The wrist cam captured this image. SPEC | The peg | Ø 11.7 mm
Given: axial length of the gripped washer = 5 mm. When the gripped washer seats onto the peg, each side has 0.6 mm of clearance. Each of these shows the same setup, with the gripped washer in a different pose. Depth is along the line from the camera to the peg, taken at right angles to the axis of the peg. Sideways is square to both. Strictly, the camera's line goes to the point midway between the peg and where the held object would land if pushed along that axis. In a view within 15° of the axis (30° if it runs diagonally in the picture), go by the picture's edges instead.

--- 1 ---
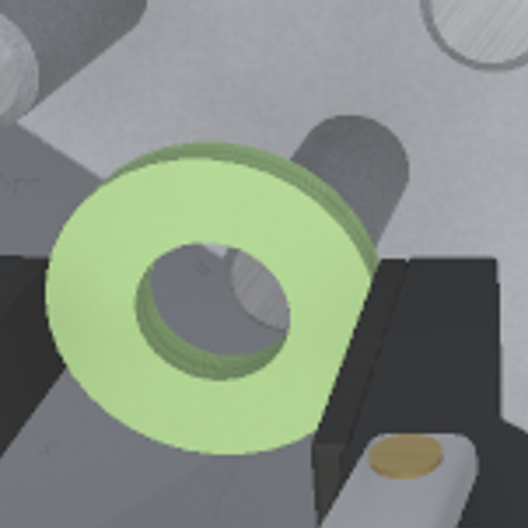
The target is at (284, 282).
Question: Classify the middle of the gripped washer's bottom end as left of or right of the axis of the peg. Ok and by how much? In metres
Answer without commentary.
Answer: left, 0.004 m
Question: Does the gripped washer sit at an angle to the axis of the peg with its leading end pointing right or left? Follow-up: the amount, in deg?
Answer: left, 2.1°
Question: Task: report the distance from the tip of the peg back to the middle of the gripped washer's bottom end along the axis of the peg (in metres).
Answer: 0.002 m

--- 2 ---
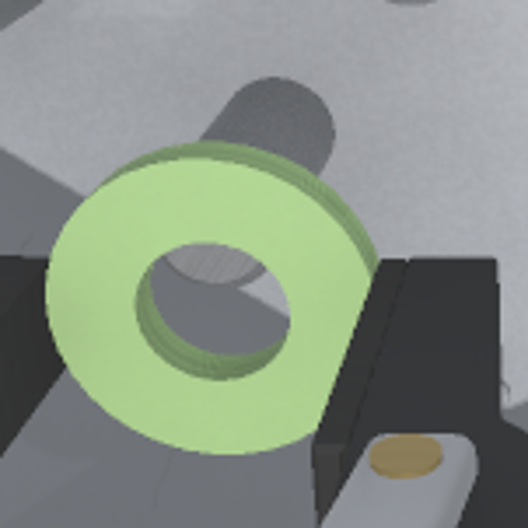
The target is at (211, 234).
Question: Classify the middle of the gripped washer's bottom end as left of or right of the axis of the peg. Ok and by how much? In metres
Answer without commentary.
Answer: right, 0.004 m
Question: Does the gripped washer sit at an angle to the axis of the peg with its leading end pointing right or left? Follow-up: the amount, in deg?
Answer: 0.0°
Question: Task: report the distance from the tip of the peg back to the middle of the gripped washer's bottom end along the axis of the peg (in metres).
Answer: 0.002 m

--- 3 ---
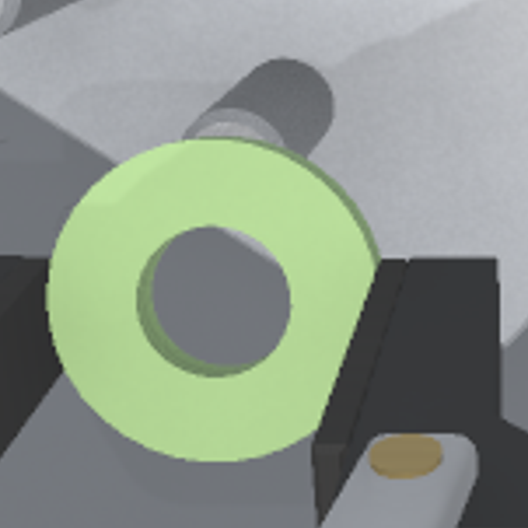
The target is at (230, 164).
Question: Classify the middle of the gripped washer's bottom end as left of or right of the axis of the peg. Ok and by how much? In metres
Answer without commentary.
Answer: right, 0.007 m
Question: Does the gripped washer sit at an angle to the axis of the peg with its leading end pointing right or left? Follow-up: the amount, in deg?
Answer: left, 1.2°
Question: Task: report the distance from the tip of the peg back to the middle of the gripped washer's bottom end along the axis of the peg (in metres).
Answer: 0.029 m

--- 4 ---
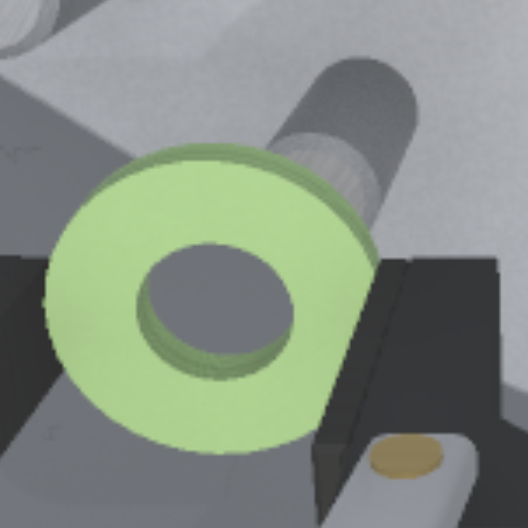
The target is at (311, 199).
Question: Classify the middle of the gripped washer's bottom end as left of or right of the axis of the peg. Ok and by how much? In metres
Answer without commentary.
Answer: left, 0.002 m
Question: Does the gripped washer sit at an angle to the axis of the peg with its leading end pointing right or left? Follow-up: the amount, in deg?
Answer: left, 5.1°
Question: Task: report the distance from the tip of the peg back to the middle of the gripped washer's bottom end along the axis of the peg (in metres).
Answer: 0.004 m

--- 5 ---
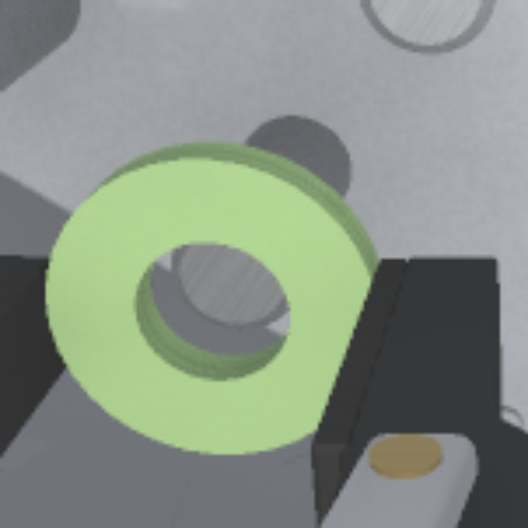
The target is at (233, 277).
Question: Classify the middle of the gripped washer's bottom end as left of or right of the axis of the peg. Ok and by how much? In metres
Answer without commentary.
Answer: 0.000 m
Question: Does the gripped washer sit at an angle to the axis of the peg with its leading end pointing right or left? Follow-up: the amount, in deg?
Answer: 0.0°
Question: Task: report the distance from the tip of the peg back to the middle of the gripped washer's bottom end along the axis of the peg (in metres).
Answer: 0.003 m

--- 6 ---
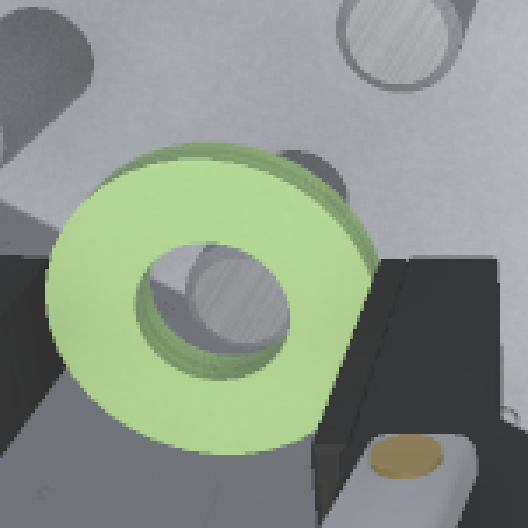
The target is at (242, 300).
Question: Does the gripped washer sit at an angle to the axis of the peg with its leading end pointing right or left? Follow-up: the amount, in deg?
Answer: right, 0.2°
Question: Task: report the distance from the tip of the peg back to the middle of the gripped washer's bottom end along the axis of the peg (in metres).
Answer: 0.016 m

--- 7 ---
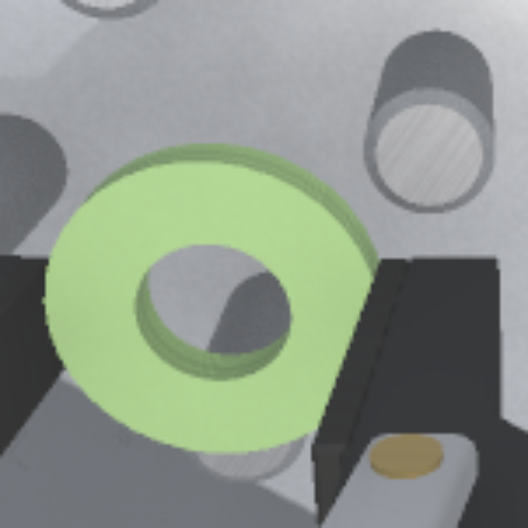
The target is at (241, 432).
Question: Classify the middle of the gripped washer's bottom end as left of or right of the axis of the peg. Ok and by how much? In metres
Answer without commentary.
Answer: left, 0.006 m
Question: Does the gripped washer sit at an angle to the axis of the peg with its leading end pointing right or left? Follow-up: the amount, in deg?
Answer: right, 1.2°
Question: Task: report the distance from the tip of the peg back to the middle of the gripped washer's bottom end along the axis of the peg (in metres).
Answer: 0.003 m

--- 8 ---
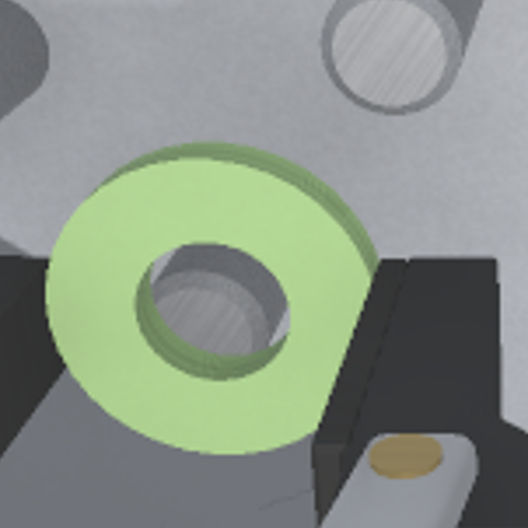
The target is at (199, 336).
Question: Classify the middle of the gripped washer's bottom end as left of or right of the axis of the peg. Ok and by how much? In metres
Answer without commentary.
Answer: 0.000 m
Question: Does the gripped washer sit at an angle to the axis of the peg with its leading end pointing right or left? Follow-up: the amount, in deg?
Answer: 0.0°
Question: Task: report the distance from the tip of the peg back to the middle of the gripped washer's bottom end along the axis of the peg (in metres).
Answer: 0.000 m
